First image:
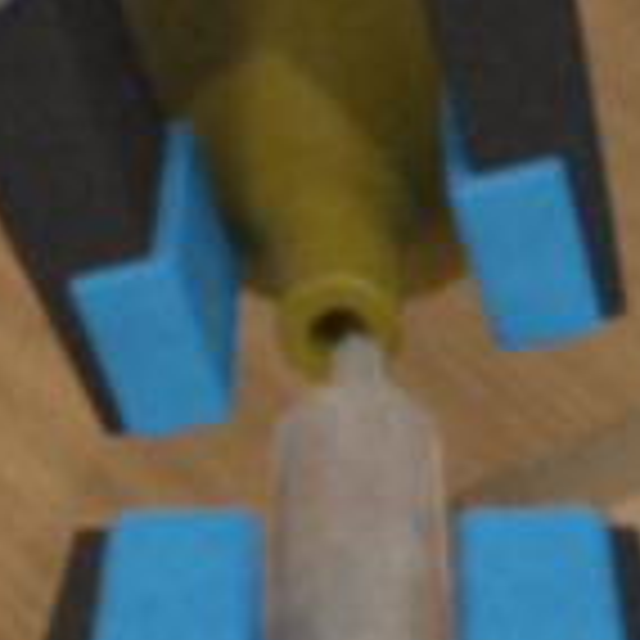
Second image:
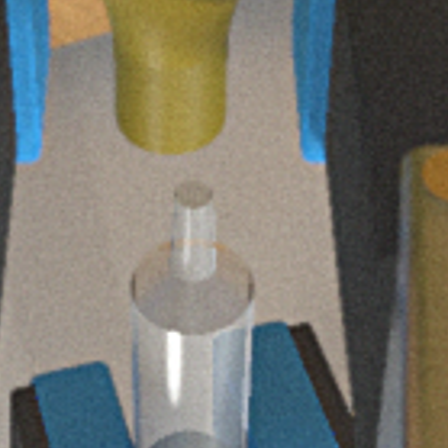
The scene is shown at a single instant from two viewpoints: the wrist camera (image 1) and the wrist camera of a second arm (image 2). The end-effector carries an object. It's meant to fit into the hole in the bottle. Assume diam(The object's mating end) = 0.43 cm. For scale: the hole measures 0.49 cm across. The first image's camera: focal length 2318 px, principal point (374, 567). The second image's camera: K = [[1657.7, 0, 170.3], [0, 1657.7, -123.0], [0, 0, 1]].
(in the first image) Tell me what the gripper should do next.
Move the object 0.1 cm to the left and 0.3 cm away from the viewer. Then push it straight in.
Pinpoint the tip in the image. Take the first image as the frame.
(357, 356)
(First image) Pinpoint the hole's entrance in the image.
(339, 334)
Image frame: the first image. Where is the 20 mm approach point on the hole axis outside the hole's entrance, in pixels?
(338, 486)
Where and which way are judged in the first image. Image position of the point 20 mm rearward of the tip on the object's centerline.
(357, 517)
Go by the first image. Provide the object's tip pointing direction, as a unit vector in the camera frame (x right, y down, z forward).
[-0.01, -0.61, 0.79]
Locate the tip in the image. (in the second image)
(193, 194)
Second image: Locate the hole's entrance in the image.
(170, 117)
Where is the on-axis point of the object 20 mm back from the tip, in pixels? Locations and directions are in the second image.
(191, 337)
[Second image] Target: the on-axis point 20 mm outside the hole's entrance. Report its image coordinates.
(170, 269)
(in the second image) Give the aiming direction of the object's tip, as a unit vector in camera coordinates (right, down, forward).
[0.00, -0.81, -0.59]
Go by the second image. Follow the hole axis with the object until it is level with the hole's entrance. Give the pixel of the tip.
(194, 136)
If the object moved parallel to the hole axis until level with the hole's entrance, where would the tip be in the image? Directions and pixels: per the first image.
(356, 304)
